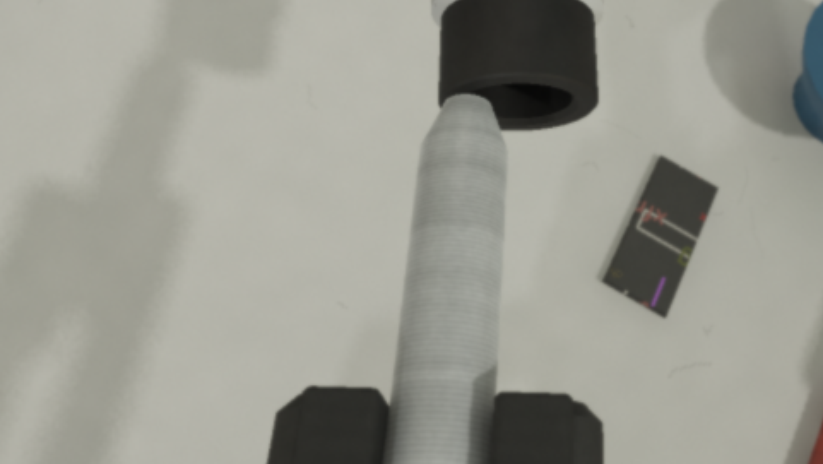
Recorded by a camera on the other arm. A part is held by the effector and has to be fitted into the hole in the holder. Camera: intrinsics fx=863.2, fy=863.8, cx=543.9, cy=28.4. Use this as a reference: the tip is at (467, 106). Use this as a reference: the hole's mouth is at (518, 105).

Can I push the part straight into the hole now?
No. Tilt the part's back end 3.0° to the right and 8.9° further from the camera, pivoting on its tip. Shift the part 7.4 mm to the right and 3.9 mm further from the camera. Then slide it straight in.

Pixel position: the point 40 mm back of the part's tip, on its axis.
(443, 403)

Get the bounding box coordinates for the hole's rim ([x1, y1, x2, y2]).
[464, 85, 572, 123]

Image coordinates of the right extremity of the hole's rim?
(572, 105)

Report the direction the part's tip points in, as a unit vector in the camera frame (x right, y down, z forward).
[0.02, -0.82, 0.57]

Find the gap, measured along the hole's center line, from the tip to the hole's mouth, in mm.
1.5 mm

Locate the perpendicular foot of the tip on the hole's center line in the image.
(518, 115)

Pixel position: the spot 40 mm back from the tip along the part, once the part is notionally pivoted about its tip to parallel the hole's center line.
(462, 410)

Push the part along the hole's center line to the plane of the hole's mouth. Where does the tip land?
(468, 96)
